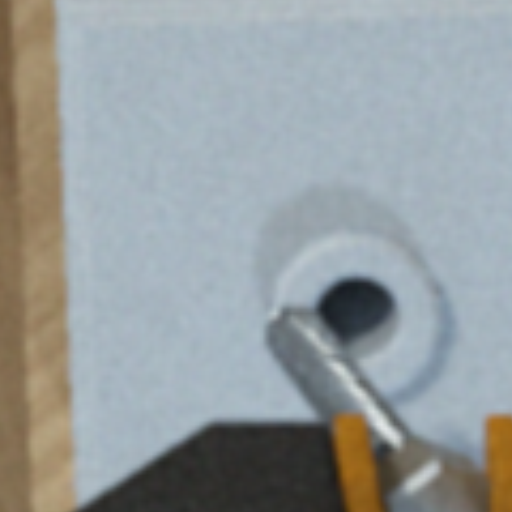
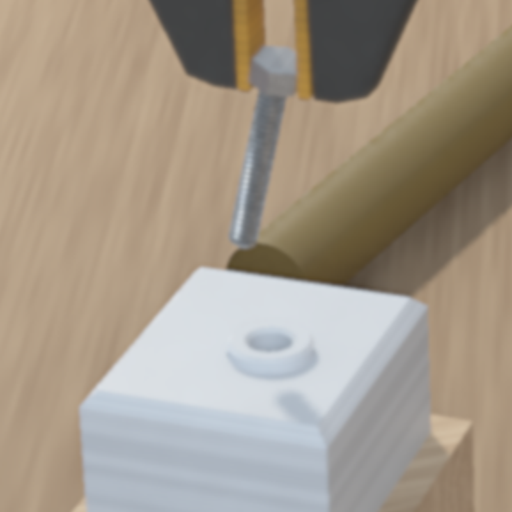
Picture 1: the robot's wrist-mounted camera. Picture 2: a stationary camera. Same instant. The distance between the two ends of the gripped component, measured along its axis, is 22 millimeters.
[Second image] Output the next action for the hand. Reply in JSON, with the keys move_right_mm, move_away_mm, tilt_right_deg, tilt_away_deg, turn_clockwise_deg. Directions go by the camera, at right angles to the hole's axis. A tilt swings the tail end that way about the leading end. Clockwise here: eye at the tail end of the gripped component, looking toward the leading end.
{"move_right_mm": 2.3, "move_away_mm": -3.8, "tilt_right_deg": -12, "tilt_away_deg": 8, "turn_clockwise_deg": 0}
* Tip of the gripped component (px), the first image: (292, 332)
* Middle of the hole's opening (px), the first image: (357, 320)
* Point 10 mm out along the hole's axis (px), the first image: (369, 387)
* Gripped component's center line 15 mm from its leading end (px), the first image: (389, 458)
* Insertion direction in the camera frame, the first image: [0.00, -0.13, 0.99]
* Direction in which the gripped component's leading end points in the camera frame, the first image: [-0.25, -0.17, 0.95]
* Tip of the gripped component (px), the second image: (242, 239)
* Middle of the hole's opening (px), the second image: (270, 339)
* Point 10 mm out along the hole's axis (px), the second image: (266, 249)
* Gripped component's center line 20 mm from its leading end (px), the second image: (276, 72)
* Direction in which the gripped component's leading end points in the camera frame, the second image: [-0.13, 0.86, 0.49]
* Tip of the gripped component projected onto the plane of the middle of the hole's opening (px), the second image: (246, 322)
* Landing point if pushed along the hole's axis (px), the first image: (286, 273)
